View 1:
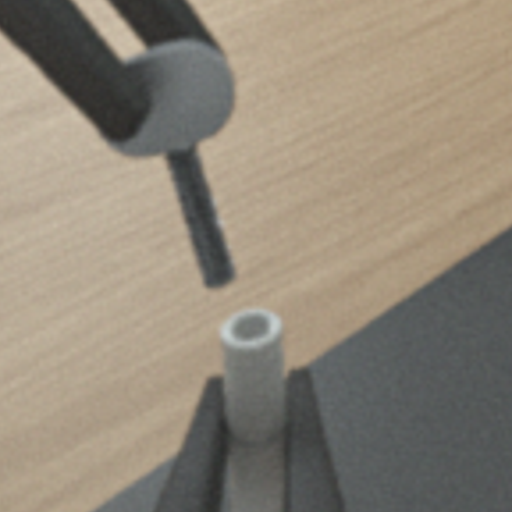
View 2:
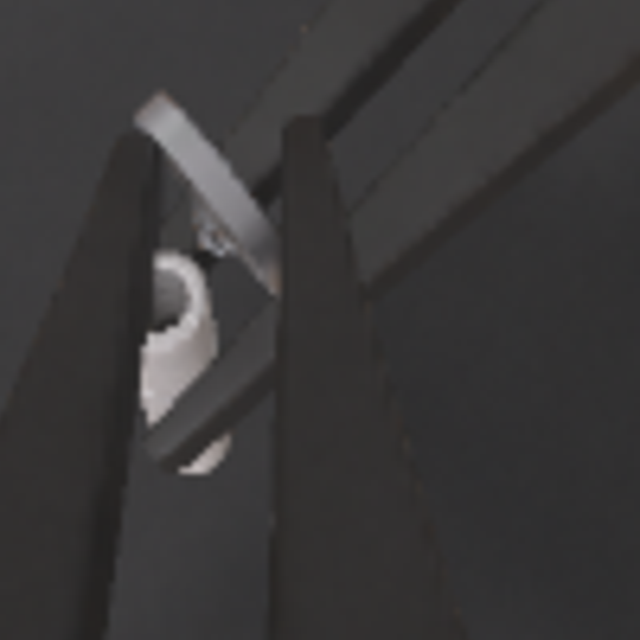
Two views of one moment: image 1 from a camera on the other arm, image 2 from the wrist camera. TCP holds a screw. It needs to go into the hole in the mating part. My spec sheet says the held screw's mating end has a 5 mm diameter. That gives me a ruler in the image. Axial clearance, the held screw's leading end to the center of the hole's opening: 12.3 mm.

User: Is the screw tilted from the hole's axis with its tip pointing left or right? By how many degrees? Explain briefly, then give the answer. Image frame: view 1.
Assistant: Tip at x=221, y=280
30 mm back along its center line: x=159, y=83
If it were straight, that would be at x=206, y=82
The difference has a component of 48.1 px left
At about 7.38 px/mm, that's 48.1 / 7.38 = 6.5 mm
Its tail end leans asin(6.5 / 30) = 13° that way, so its tip points right
Final answer: 13 degrees right

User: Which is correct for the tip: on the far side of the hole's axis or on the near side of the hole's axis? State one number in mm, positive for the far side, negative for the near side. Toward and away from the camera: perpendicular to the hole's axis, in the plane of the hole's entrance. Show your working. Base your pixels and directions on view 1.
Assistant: View 1: tip at x=221, y=280, hole at x=251, y=326
View 2: tip at x=222, y=227, hole at x=161, y=298
Let g be the gap along the axis, d the offset away from view 1's camera, and s the offset to the right in view 1
s ≈ -3.8 mm
In view 1 it looks 6.5 mm out along the axis: 0.82 g + 0.57 d + 0.01 s = 6.5
In view 2 it looks 7.3 mm across the axis (right is positive): -0.87 d - 0.49 s = 7.3
Solving: g = 12.3 mm, d = -6.3 mm
Final answer: -6.3

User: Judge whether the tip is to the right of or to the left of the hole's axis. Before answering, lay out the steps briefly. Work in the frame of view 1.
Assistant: Tip at x=221, y=280, hole at x=251, y=326
Gap along the axis ≈ 12.3 mm
Pushed straight in, it lands at x=226, y=358
Its miss has a component of 26.6 px left
Scale that way ≈ 6.91 px/mm
Offset = 26.6 / 6.91 = 3.8 mm
Final answer: left

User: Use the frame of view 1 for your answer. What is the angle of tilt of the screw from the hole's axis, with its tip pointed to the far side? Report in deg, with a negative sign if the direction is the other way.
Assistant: -8
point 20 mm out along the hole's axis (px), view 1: x=242, y=204
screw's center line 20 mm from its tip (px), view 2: x=220, y=204
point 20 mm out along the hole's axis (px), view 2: x=143, y=224
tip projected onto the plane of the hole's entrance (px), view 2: x=230, y=272
